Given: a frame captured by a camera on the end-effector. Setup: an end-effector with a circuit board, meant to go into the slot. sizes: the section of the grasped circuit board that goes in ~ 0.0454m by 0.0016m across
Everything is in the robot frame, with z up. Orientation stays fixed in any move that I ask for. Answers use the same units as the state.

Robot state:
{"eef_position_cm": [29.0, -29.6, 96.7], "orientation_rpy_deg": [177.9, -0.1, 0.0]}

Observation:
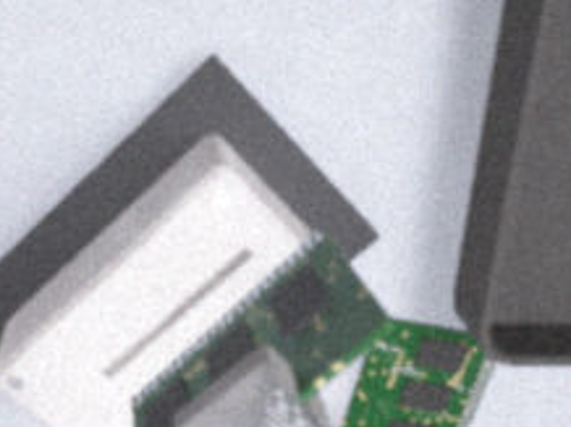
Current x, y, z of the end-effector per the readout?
[29.0, -29.6, 96.7]
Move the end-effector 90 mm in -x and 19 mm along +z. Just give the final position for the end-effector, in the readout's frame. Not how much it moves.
[20.0, -29.6, 98.6]
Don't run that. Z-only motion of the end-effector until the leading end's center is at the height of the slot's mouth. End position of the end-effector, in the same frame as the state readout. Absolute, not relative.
[29.0, -29.6, 92.2]
